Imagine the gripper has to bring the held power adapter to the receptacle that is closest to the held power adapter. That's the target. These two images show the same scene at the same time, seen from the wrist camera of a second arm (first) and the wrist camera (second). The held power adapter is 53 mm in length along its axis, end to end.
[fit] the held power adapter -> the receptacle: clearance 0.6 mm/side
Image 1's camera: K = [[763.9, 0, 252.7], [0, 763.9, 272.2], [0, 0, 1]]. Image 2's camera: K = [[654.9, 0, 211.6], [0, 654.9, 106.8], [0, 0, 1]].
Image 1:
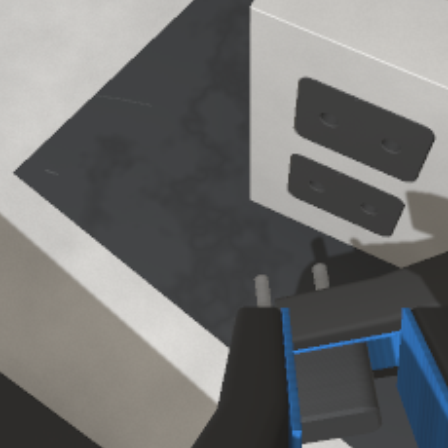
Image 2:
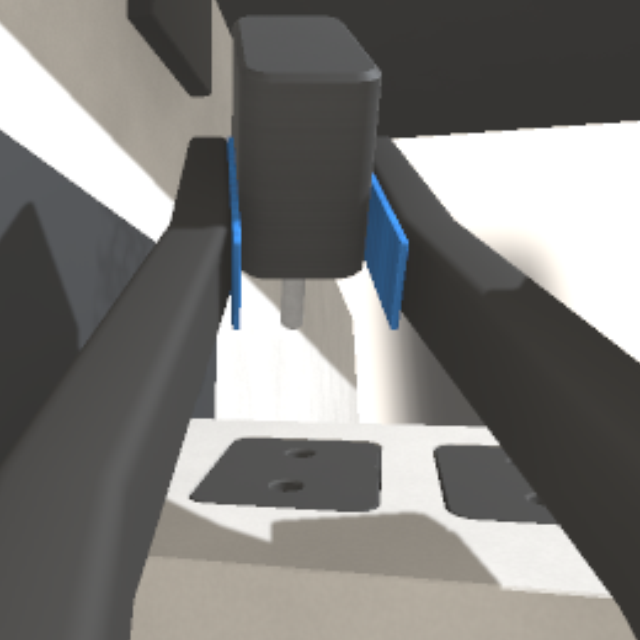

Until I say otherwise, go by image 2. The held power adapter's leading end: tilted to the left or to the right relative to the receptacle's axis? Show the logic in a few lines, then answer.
Leading end at (286, 292)
50 mm back along its center line: (297, 58)
If it were straight, that would be at (273, 58)
The difference has a component of 21.6 px to the right
At about 5.04 px/mm, that's 21.6 / 5.04 = 4.3 mm
Its rear end leans asin(4.3 / 50) = 5° that way, so its leading end points to the left
Answer: Left
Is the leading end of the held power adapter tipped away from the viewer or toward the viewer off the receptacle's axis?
Away
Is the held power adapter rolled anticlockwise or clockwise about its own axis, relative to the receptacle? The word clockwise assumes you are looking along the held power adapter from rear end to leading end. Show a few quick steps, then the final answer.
Across its leading end, its midline runs from (276, 292) to (296, 292)
Matched to the receptacle, that would run from (276, 291) to (296, 294)
So it's rolled about 14° anticlockwise
Answer: Anticlockwise
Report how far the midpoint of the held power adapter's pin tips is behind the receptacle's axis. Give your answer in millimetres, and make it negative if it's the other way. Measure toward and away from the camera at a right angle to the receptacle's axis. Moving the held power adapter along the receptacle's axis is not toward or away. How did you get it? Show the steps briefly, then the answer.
Image 2: leading end at (286, 292), receptacle at (293, 467)
Image 1: leading end at (289, 271), receptacle at (342, 197)
Let g be the gap along the axis, d the offset away from image 2's camera, and s the offset to the right in image 2
s ≈ 0.4 mm
In image 2 it looks 31.4 mm out along the axis: 0.96 g + 0.28 d = 31.4
In image 1 it looks -4.4 mm across the axis (right is positive): -0.97 d - 0.24 s = -4.4
Solving: g = 31.4 mm, d = 4.4 mm
Answer: 4.4
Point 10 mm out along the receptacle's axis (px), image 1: (330, 222)
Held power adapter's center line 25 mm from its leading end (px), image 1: (300, 342)
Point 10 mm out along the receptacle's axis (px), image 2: (290, 410)
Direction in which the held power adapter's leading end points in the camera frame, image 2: [0.00, 0.93, 0.36]
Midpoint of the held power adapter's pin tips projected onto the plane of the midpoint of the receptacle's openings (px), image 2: (295, 460)
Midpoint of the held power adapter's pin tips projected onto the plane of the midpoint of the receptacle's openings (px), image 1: (330, 192)
